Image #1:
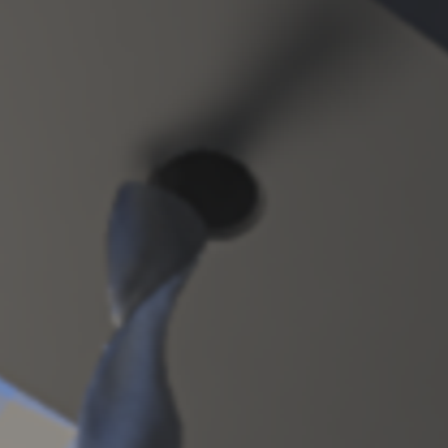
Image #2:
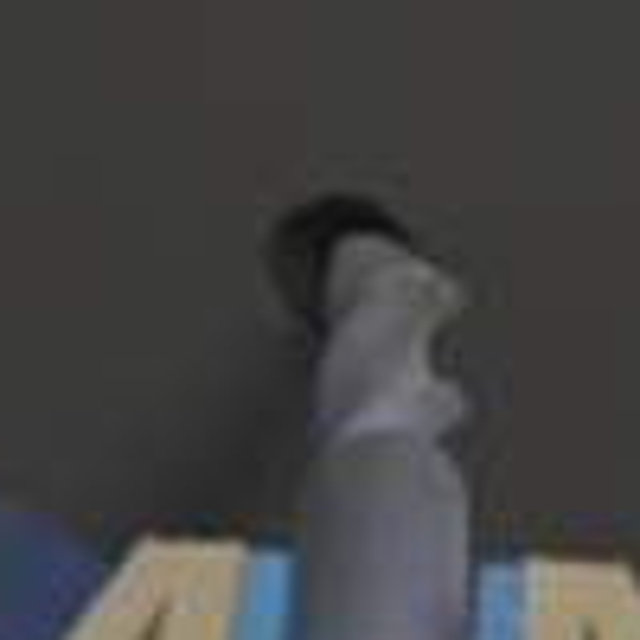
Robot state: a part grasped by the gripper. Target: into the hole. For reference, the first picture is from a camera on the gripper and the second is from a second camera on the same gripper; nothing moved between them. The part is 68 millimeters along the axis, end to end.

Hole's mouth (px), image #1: (205, 195)
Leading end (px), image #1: (160, 206)
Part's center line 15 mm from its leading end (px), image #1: (141, 352)
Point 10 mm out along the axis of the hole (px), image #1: (190, 280)
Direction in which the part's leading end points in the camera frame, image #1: [0.10, -0.76, 0.65]
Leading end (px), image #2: (395, 280)
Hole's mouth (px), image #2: (337, 269)
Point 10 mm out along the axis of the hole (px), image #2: (338, 337)
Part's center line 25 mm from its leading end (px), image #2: (388, 417)
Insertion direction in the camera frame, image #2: [-0.05, -0.27, 0.96]
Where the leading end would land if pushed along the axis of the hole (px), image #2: (395, 269)
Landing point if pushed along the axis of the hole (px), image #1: (163, 192)
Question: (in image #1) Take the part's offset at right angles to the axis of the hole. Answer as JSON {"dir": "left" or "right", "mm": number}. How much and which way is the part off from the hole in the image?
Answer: {"dir": "left", "mm": 3.3}
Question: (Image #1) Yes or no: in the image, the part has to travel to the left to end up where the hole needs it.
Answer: No
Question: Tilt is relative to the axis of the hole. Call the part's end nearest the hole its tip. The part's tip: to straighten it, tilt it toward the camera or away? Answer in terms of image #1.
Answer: Away, by 6°.
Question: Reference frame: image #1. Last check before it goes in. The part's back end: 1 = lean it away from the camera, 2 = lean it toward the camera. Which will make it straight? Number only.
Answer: 2
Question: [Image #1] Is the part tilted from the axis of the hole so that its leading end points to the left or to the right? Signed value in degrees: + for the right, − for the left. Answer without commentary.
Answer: -3
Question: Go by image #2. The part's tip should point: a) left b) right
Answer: a
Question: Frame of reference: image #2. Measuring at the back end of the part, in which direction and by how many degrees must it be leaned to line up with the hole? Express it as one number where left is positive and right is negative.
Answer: -2°
